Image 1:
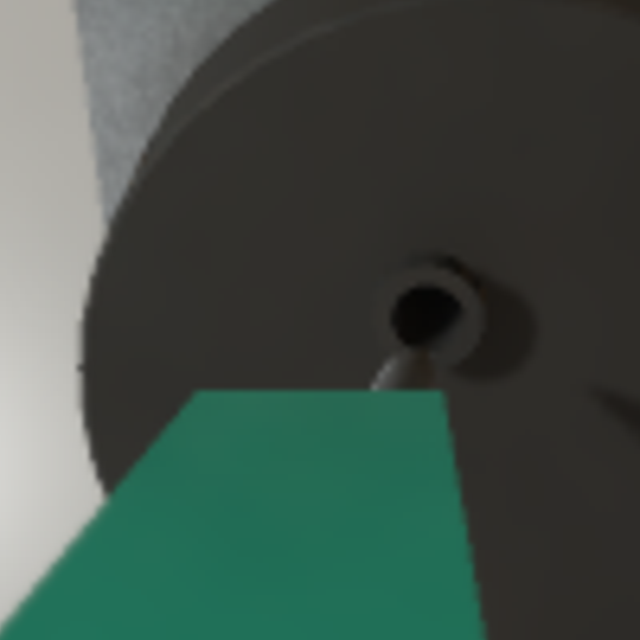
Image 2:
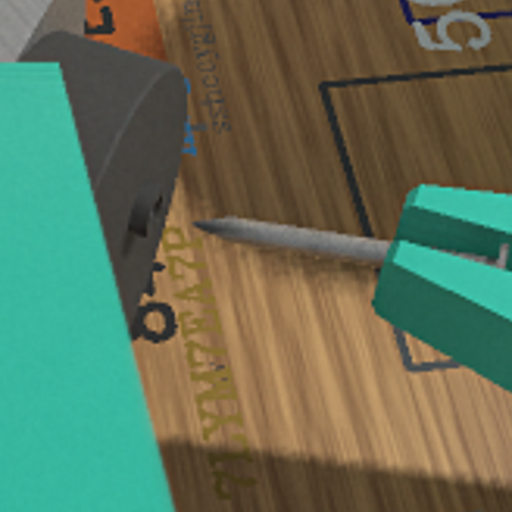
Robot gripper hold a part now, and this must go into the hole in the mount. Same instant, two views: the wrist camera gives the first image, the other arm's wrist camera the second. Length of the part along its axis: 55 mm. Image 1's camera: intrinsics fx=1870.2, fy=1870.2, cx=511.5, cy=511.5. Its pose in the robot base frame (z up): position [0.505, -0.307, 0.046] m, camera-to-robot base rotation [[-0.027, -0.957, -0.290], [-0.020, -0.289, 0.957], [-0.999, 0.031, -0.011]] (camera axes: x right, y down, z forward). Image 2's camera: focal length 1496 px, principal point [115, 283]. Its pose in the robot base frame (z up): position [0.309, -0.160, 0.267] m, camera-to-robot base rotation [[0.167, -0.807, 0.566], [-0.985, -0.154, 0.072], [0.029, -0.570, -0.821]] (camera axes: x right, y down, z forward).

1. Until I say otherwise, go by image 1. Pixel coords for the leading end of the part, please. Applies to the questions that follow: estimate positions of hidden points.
[424, 352]
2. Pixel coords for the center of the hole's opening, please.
[427, 319]
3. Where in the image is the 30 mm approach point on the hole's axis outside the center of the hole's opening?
[421, 478]
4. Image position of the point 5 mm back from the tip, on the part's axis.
[412, 372]
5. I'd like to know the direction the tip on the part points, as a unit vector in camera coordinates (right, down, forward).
[0.14, -0.41, 0.90]
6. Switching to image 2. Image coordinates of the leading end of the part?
[192, 223]
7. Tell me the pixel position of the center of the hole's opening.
[155, 212]
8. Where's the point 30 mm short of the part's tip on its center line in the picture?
[356, 249]
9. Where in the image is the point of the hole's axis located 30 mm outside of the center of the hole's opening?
[313, 264]
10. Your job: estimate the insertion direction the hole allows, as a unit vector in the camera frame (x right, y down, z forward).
[-0.93, -0.32, 0.19]
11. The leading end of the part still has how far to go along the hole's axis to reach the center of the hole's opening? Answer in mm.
7 mm
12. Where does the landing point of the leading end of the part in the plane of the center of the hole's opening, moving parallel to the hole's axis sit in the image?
[155, 211]
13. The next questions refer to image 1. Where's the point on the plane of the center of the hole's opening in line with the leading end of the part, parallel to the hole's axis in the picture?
[425, 319]
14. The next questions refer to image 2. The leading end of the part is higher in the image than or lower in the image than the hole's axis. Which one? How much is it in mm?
0 mm
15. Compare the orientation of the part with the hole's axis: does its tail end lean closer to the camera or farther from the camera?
Closer
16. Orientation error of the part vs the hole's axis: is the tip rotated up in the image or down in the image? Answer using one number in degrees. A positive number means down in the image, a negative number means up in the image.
9
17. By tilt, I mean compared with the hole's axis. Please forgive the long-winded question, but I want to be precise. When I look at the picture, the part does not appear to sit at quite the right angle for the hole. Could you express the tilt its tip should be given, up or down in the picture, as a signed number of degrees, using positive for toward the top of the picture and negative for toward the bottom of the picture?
+9°
